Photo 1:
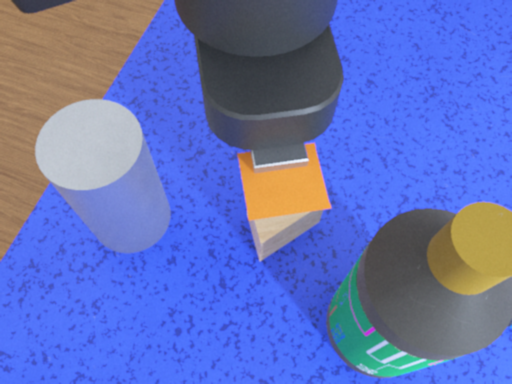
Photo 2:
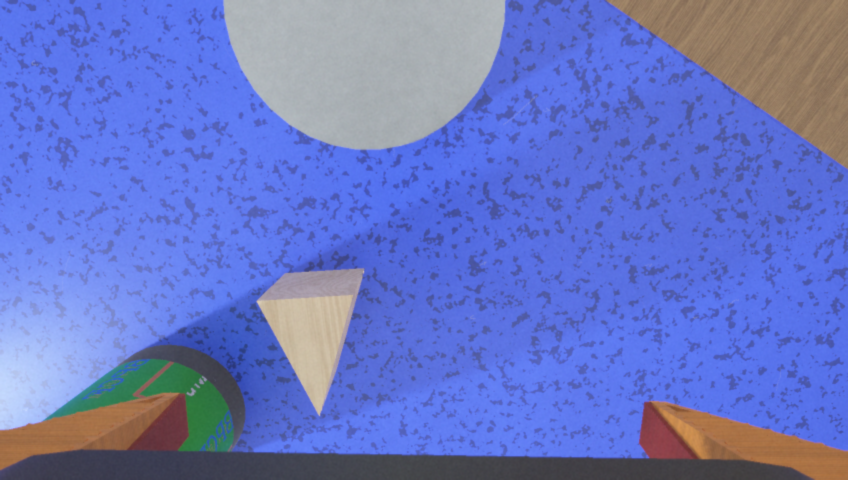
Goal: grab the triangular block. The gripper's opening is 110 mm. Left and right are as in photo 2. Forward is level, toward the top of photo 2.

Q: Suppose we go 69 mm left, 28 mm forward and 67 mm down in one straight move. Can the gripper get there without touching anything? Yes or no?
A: Yes
